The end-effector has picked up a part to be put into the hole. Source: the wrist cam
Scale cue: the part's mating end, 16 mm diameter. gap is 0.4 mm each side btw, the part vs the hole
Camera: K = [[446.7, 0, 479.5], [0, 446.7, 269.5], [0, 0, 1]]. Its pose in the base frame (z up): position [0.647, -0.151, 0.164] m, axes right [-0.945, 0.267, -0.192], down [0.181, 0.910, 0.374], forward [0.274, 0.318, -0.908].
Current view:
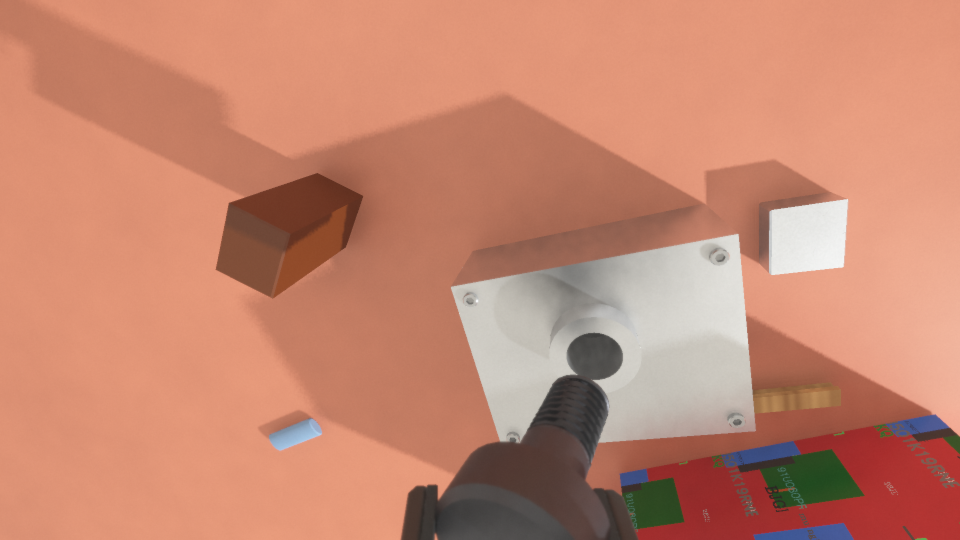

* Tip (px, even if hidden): (579, 399)
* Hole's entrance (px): (594, 356)
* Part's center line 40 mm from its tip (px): (523, 522)
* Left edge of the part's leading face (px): (553, 394)
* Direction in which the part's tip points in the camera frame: [0.45, -0.33, 0.83]
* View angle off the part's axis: 38 deg
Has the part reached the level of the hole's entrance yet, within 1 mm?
No
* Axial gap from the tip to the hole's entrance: 0.022 m
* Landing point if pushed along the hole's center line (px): (578, 354)
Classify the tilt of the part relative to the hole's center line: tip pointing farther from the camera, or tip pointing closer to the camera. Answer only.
Farther
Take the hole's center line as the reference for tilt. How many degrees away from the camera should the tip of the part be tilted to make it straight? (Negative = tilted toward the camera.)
-3°
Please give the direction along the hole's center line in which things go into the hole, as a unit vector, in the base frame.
[0.00, 0.00, -1.00]
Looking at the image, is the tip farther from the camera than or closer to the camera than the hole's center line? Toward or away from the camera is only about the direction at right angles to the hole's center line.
Closer
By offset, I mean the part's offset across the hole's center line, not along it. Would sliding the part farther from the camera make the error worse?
No
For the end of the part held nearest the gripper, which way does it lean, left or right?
left
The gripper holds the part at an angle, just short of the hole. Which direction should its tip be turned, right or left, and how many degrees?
Left, 15 degrees
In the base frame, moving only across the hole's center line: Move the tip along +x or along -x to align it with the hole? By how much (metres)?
-x, 0.004 m
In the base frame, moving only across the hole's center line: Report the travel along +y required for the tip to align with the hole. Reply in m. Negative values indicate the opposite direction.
0.002
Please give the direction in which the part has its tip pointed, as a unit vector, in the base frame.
[-0.25, 0.08, -0.96]
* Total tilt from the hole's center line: 15 deg
